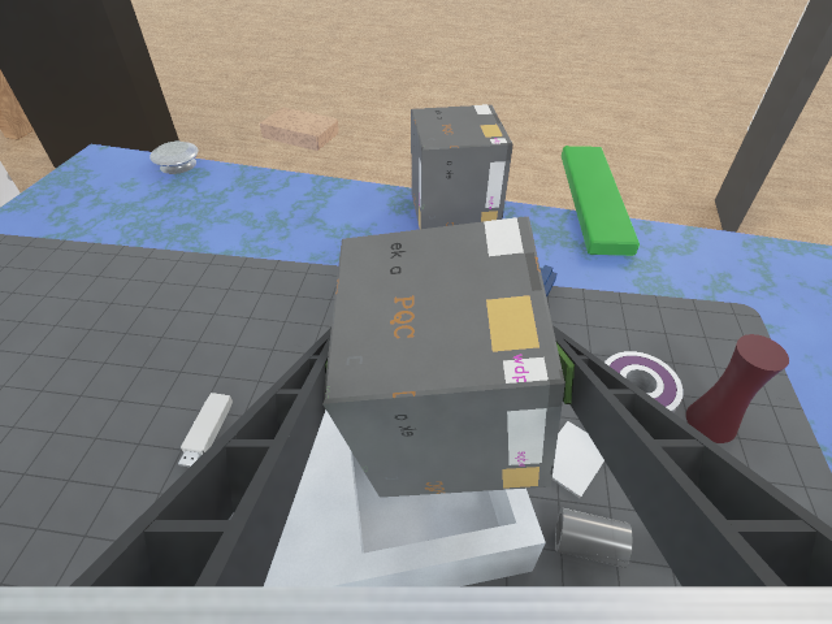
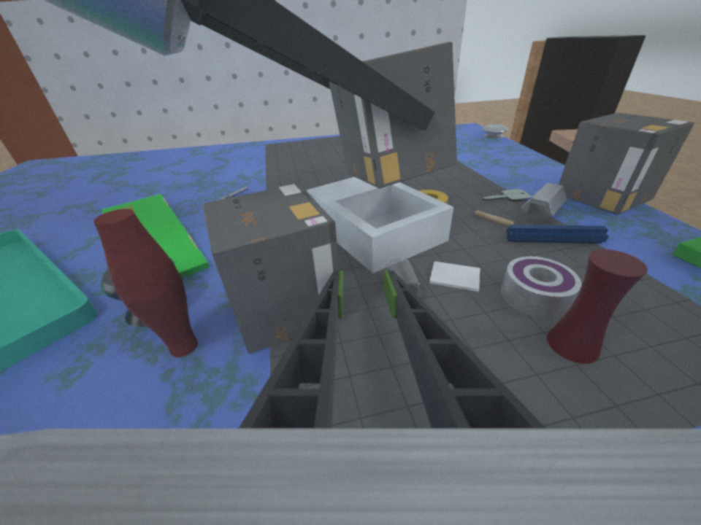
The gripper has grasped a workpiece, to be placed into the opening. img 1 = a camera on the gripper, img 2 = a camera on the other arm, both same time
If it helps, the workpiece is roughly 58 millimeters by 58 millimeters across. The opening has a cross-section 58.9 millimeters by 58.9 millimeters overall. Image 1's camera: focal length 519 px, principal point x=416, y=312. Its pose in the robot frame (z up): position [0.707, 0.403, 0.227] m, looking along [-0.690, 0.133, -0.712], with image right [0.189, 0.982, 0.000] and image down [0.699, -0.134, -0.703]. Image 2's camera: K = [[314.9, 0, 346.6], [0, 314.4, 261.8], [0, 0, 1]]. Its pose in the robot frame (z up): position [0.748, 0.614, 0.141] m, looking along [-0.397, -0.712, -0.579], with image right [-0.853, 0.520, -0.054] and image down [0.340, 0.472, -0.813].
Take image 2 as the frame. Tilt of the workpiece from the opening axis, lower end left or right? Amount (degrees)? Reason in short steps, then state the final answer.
Lower end at x=398, y=169
50 mm back along its center line: x=388, y=93
If it were straight, that would be at x=401, y=92
The difference has a component of 13.0 px left
At about 1.58 px/mm, that's 13.0 / 1.58 = 8.2 mm
Its upper end leans asin(8.2 / 50) = 9° that way, so its lower end points right
Final answer: 9 degrees right
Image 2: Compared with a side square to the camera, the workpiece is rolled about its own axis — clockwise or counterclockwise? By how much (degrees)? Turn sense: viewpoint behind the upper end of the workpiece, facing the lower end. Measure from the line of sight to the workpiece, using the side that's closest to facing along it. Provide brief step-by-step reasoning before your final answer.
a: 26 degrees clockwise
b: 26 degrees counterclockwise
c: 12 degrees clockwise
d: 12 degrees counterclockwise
Across its lower end, its midline runs from x=362, y=180 to x=431, y=159
Square to the camera, that would run from x=360, y=176 to x=437, y=162
So it's rolled about 26° counterclockwise
Final answer: b
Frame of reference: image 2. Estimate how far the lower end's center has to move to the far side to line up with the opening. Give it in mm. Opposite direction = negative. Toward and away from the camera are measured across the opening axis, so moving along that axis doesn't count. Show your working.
Image 2: lower end at x=398, y=169, opening at x=384, y=203
Image 1: lower end at x=458, y=415, opening at x=424, y=466
Let g be the gap along the axis, d the offset away from image 2's camera, and s the offset to the right in image 2
s ≈ 9.5 mm
In image 2 it looks 23.9 mm out along the axis: 0.91 g + 0.42 d - 0.01 s = 23.9
In image 1 it looks 12.2 mm across the axis (right is positive): -0.9 d + 0.43 s = 12.2
Solving: g = 30.5 mm, d = -9.0 mm
Final answer: 9.0
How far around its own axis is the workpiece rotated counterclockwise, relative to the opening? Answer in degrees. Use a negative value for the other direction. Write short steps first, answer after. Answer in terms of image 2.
Across its lower end, its midline runs from x=362, y=180 to x=431, y=159
Matched to the opening, that would run from x=366, y=182 to x=427, y=158
So it's rolled about 11° clockwise
Final answer: -11
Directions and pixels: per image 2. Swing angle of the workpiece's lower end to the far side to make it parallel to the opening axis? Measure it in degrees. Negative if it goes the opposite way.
5
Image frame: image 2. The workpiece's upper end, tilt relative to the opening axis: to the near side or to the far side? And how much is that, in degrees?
5 degrees to the far side
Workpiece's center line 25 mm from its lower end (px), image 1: x=452, y=381
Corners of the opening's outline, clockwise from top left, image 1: x=346, y=417, x=475, y=397, x=516, y=523, x=361, y=553
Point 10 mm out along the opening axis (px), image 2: x=384, y=191
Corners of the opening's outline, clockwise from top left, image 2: x=335, y=200, x=391, y=184, x=437, y=206, x=376, y=228
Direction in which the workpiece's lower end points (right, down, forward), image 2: [0.21, 0.85, 0.48]
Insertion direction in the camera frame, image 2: [0.05, 0.81, 0.58]
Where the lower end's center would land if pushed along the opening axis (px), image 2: x=396, y=208
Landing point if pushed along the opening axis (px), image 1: x=454, y=457
